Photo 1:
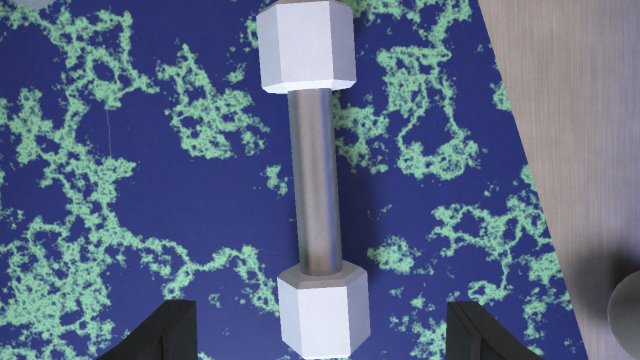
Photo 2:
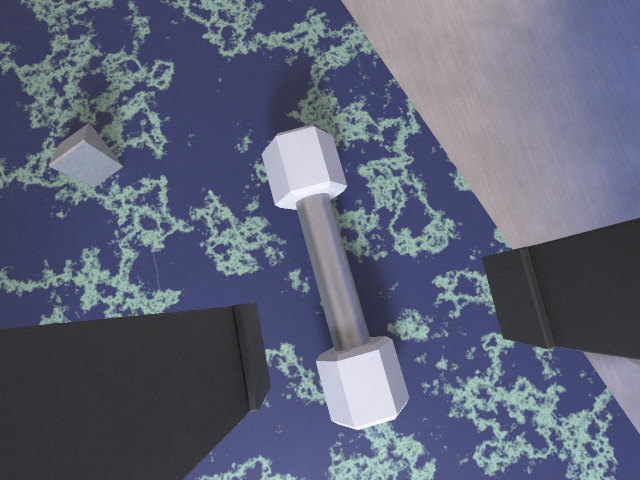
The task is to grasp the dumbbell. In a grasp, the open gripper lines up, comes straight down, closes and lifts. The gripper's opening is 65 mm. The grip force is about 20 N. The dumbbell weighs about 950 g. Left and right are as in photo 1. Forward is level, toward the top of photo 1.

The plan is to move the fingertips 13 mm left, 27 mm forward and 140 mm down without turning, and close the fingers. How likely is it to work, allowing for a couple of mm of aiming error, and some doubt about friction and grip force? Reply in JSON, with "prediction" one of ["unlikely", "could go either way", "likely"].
{"prediction": "could go either way"}

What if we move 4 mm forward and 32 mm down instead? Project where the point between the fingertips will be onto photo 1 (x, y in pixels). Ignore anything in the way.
[321, 286]

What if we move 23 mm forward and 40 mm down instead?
[321, 224]

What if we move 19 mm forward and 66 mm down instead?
[321, 219]

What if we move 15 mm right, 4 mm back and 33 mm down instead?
[367, 308]

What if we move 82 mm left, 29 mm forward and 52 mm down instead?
[96, 201]
